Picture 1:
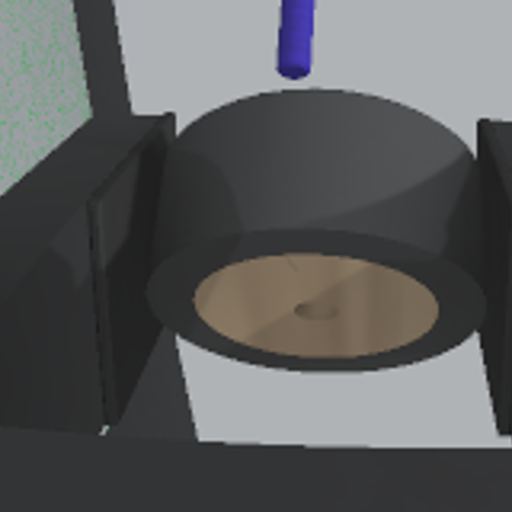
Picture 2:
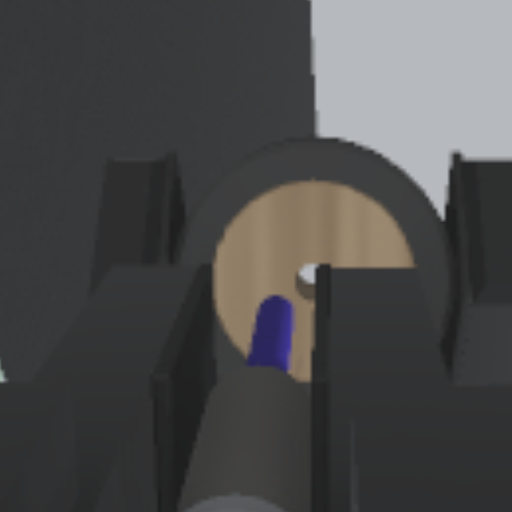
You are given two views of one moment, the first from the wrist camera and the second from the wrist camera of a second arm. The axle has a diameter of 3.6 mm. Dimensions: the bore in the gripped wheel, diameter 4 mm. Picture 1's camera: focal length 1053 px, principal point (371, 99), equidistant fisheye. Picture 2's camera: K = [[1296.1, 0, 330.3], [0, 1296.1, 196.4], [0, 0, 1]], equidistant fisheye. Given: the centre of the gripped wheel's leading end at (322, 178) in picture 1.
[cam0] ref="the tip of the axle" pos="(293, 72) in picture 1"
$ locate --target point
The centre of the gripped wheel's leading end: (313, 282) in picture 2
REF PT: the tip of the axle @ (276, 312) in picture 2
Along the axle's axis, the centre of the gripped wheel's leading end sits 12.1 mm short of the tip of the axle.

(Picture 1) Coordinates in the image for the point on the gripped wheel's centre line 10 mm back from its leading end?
(318, 270)
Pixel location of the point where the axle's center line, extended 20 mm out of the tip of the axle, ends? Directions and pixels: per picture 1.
(281, 253)
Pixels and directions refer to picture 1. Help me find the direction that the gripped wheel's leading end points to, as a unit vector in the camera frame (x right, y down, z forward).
[0.02, -0.81, 0.59]
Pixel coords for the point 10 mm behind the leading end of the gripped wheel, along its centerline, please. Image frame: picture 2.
(314, 271)
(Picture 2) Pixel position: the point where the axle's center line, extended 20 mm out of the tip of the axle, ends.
(283, 265)
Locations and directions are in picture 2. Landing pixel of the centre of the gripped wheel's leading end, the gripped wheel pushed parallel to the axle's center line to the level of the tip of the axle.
(311, 312)
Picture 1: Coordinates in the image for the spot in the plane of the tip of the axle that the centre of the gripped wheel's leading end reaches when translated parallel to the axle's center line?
(327, 73)
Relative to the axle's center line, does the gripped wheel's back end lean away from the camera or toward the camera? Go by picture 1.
toward
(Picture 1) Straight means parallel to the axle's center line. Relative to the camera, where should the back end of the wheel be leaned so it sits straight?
Away from the camera
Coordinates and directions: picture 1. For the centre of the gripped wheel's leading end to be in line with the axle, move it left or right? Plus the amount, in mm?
4 mm left
